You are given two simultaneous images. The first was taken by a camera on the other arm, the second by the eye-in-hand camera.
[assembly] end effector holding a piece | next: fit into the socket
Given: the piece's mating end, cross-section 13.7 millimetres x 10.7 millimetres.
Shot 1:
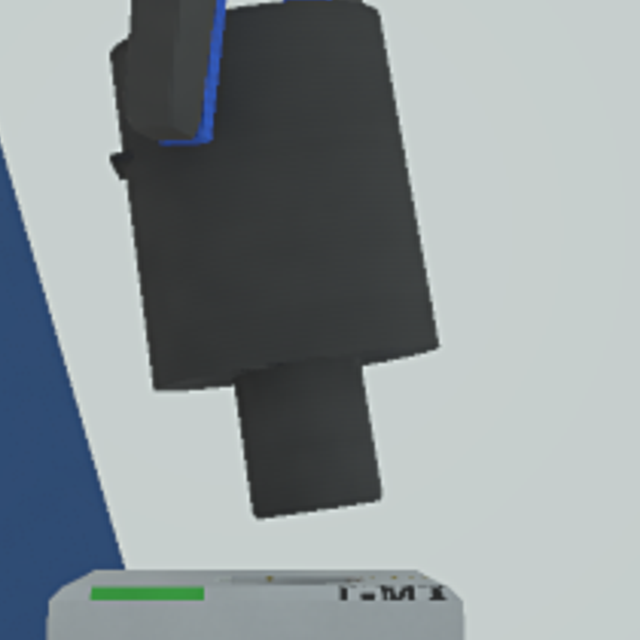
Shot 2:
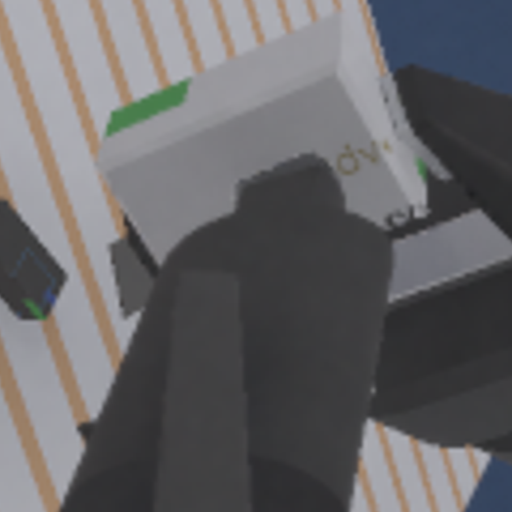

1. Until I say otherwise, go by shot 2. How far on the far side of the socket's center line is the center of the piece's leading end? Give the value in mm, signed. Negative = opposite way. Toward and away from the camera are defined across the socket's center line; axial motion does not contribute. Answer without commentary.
-4.0
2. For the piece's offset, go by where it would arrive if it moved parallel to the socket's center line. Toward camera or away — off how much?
4.0 mm toward the camera.
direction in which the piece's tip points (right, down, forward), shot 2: [0.26, -0.43, 0.86]
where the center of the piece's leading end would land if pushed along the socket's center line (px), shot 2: (296, 169)
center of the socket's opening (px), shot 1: (290, 579)
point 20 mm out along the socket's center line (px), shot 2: (278, 285)
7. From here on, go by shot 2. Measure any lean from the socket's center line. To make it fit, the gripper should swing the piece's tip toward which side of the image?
Left
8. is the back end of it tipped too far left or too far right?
left
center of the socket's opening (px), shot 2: (286, 194)
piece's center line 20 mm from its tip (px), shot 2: (263, 299)
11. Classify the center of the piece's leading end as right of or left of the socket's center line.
right
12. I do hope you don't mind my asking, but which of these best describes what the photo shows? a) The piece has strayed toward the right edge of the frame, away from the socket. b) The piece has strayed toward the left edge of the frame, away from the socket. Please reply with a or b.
a
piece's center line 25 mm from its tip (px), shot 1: (282, 274)
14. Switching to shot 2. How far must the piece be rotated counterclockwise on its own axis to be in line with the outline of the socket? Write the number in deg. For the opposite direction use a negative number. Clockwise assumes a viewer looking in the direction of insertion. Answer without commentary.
2
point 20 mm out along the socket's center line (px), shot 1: (289, 378)
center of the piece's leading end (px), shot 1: (318, 510)
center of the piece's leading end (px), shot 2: (294, 197)
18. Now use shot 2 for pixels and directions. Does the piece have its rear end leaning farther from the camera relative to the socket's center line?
yes
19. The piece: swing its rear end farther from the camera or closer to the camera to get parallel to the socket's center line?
closer
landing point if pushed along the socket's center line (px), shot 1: (319, 577)
